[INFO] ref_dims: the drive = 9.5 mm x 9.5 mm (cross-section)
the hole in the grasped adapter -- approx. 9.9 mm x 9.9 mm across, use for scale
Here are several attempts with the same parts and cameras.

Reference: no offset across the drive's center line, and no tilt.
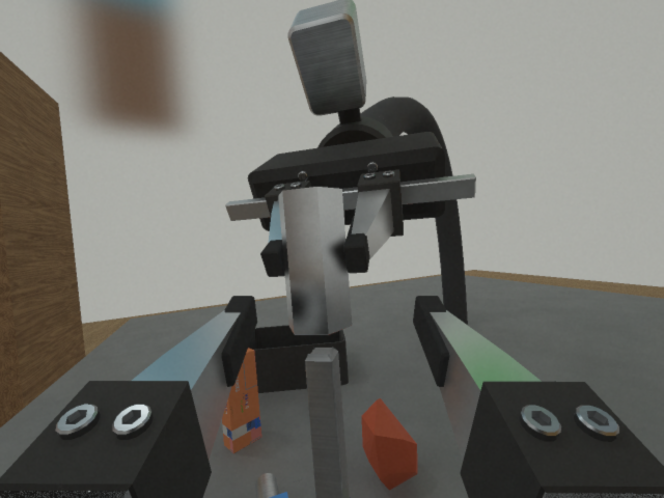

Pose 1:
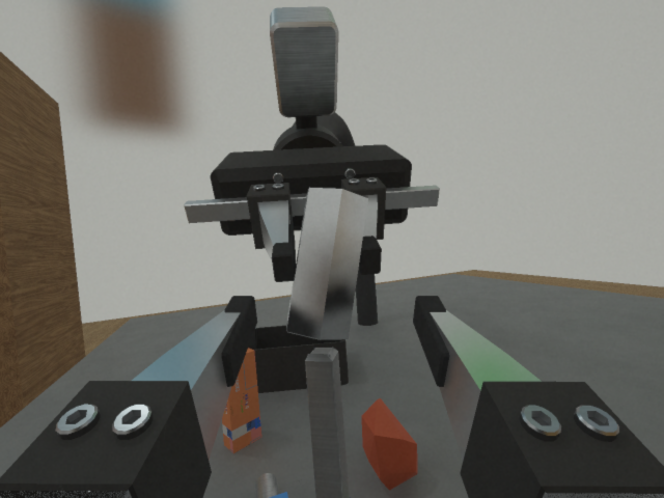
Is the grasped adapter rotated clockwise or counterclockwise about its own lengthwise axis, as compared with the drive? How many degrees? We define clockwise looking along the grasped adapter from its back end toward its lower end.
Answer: Clockwise, 8 deg
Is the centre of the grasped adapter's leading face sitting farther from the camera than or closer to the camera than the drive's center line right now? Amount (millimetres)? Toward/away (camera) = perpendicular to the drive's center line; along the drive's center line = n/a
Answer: Closer, 4.2 mm
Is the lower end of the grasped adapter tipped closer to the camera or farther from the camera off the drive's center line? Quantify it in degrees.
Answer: Closer, 6 deg
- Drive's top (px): (321, 350)
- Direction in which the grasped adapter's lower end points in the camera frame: [-0.15, 0.99, -0.07]
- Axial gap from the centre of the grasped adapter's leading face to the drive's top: 7.8 mm
